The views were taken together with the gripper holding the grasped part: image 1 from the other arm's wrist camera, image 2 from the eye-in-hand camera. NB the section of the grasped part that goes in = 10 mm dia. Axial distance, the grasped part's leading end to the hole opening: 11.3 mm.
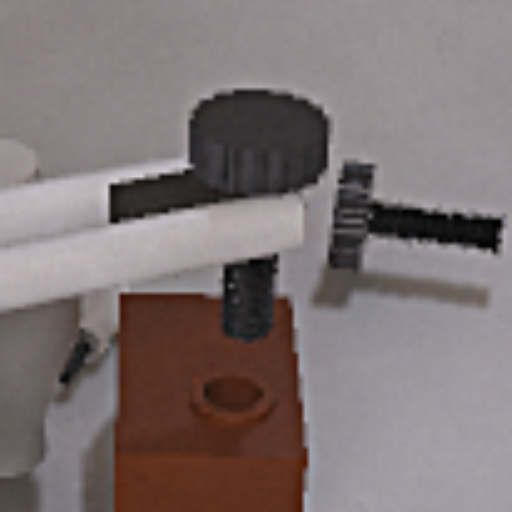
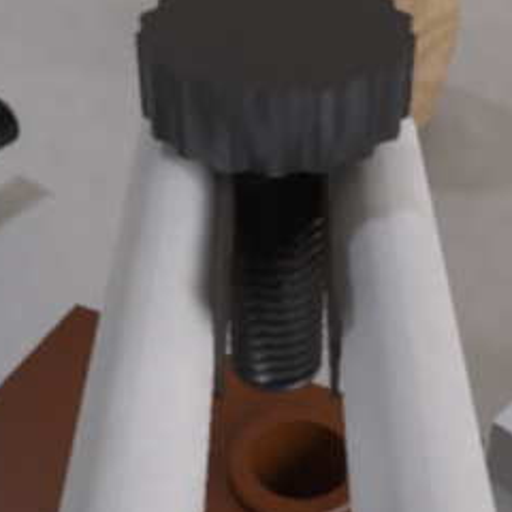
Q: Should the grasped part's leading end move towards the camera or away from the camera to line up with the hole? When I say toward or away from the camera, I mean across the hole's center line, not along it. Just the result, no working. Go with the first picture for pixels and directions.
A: Towards

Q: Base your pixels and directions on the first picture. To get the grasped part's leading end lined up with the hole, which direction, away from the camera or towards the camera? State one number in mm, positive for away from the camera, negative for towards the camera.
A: -4.0

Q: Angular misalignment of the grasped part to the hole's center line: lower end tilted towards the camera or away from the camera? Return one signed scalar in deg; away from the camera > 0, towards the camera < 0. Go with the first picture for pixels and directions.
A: 0.0

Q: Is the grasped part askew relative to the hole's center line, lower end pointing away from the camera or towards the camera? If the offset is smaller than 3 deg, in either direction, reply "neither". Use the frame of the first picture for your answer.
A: neither

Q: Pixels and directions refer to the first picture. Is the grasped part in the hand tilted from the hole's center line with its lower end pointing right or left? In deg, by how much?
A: 0.0 deg

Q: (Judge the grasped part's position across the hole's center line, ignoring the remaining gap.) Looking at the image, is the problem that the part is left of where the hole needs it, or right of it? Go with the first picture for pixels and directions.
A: It's right of it.
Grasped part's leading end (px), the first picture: (245, 328)
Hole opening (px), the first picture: (232, 392)
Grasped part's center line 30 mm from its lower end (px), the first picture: (256, 174)
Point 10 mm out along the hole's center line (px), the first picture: (235, 346)
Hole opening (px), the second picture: (300, 458)
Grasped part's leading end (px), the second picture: (276, 362)
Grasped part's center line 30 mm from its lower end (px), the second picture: (275, 121)
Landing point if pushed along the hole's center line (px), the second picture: (276, 435)
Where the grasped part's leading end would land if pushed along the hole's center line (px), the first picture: (242, 381)
